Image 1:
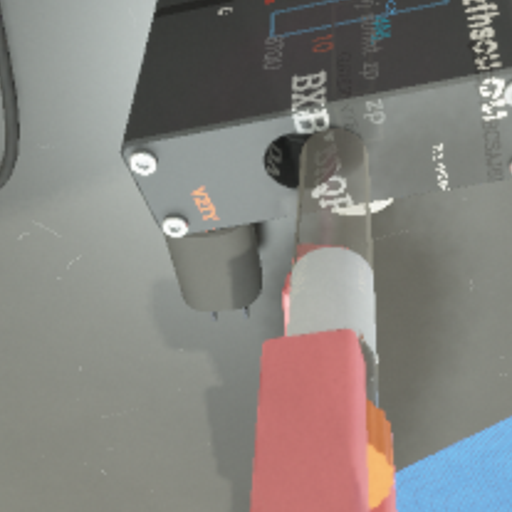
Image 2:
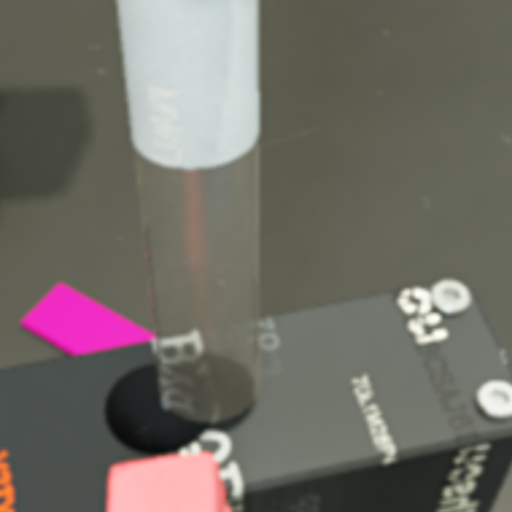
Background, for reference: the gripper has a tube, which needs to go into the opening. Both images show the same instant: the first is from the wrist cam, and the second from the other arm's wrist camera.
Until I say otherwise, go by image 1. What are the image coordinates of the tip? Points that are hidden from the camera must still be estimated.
(334, 156)
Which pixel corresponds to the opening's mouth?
(300, 161)
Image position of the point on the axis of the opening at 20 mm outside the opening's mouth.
(299, 217)
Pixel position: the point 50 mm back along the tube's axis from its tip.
(332, 283)
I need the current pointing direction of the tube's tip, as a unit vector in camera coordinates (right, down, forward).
[0.00, -0.63, 0.77]
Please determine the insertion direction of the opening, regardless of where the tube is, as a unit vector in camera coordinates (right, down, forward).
[-0.02, -0.75, 0.66]
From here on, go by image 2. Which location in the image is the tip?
(210, 388)
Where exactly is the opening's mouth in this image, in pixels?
(159, 407)
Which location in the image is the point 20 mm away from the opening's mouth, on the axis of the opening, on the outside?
(151, 334)
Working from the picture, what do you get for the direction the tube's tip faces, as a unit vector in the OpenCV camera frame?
[0.05, 0.69, 0.72]
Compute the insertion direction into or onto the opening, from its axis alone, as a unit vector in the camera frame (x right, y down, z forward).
[0.04, 0.57, 0.82]
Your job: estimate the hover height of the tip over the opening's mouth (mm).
1.3 mm
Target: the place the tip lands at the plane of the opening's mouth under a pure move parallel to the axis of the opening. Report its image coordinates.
(210, 393)
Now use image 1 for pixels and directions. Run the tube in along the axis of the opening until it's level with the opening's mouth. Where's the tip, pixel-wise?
(334, 153)
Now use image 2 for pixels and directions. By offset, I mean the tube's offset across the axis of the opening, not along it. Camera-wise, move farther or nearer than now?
Nearer
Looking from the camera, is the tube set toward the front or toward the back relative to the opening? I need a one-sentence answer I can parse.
It is set toward the back.
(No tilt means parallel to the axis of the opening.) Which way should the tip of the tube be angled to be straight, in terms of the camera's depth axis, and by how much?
Away from the camera, 9.4°
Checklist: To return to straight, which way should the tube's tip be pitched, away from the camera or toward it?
The tip should be pitched 9.4° away from the camera.
